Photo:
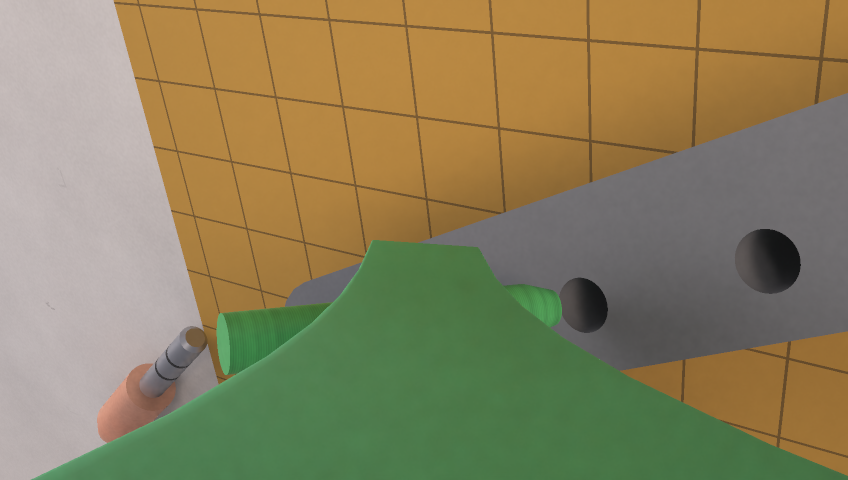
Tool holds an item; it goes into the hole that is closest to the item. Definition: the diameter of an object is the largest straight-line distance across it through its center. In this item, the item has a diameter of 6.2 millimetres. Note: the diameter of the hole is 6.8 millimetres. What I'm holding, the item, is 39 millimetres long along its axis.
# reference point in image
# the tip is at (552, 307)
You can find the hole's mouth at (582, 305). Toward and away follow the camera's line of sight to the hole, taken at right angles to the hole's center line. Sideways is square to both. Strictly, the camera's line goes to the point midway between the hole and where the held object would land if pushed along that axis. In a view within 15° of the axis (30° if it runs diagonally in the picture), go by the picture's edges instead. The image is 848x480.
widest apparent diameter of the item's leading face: 36 px
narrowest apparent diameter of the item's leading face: 19 px
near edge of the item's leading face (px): (560, 302)
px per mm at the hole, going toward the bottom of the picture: 8.4
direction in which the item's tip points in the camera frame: [0.91, -0.06, 0.41]
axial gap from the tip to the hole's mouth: 4 mm
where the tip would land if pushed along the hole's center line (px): (572, 299)
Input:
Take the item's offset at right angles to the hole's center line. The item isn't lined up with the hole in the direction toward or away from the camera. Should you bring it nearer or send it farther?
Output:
Nearer
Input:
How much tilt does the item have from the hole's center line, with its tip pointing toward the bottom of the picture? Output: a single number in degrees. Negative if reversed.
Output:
13
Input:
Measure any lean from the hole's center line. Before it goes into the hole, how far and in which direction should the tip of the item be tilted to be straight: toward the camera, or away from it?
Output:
21° away from the camera
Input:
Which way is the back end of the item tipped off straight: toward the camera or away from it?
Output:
The back end is tipped away from the camera.
